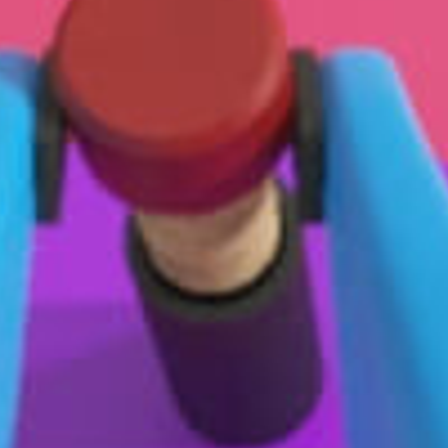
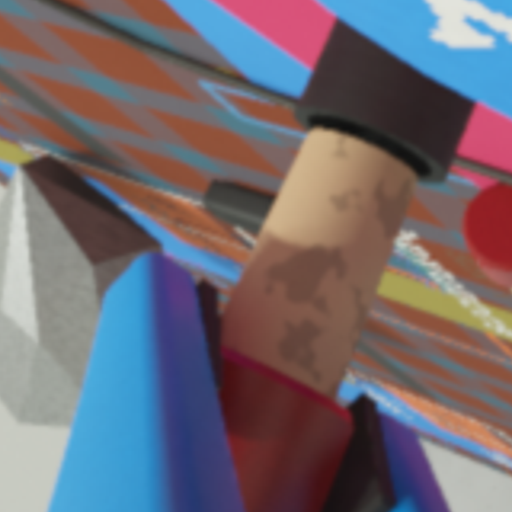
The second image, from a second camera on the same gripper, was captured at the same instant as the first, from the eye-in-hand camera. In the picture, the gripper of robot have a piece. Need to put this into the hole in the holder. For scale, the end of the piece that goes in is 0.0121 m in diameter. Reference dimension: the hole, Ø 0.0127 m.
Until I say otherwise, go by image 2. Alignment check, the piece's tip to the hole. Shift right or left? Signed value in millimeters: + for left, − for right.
-0.1
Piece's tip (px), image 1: (212, 228)
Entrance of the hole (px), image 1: (212, 234)
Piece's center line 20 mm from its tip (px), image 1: (187, 126)
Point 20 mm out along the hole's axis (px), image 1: (187, 134)
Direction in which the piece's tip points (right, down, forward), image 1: [0.11, 0.55, 0.83]
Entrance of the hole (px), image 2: (368, 146)
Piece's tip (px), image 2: (363, 157)
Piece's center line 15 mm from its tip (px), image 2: (299, 306)
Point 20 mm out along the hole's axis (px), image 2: (283, 346)
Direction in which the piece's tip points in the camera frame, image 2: [0.42, -0.84, 0.33]
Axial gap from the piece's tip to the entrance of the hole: 1.3 mm
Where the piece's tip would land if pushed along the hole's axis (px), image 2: (368, 145)
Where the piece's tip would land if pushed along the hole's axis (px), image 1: (213, 234)
